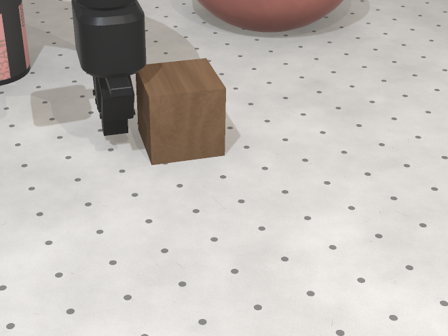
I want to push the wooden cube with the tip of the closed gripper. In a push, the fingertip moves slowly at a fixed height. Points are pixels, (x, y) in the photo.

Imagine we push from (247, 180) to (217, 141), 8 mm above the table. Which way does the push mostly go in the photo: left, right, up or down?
up

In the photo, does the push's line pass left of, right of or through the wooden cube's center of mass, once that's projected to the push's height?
Right of it

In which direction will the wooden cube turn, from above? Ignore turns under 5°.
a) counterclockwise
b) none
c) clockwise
a
